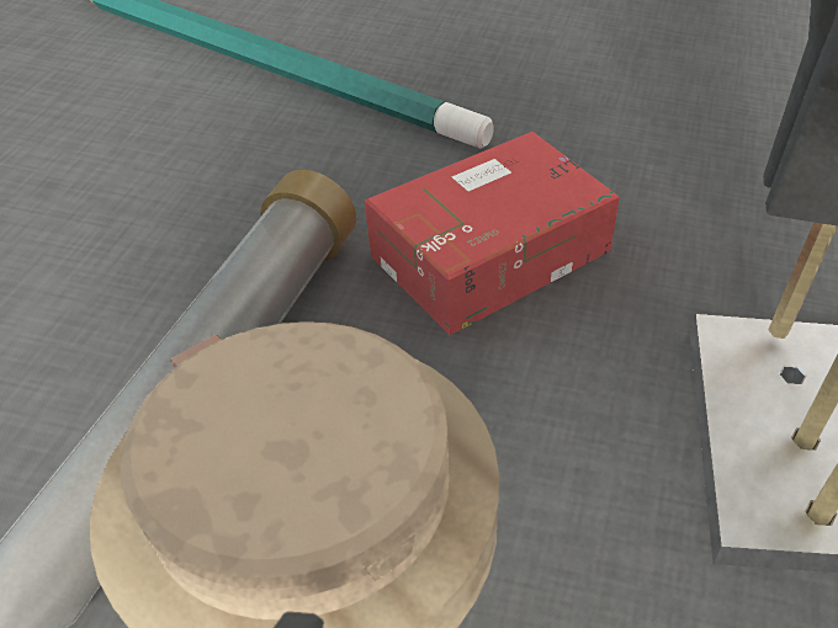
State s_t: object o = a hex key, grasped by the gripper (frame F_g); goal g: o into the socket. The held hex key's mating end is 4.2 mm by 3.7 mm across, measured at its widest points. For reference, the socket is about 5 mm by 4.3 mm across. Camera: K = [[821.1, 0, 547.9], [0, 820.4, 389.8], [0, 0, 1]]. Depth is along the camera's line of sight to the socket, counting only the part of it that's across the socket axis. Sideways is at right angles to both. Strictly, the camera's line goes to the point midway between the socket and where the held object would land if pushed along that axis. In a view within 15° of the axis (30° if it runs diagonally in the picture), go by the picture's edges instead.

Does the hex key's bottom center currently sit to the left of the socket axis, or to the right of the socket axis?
left
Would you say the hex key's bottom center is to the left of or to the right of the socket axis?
left
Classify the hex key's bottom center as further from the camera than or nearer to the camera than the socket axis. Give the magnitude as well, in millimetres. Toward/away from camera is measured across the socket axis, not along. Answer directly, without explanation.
further, 7.2 mm
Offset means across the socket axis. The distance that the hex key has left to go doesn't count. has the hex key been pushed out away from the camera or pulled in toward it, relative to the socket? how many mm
pushed out away from the camera, 7.2 mm
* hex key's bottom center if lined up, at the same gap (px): (796, 366)
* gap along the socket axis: 2.2 mm
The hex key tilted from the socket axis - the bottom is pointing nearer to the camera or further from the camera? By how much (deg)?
nearer, 2°
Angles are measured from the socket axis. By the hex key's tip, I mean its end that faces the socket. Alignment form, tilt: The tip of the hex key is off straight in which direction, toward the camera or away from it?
The tip is off straight by 2° toward the camera.
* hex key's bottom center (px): (778, 332)
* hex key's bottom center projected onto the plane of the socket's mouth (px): (774, 340)
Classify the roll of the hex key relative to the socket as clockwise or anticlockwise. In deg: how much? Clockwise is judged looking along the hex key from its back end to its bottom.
clockwise, 5°
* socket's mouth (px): (792, 374)
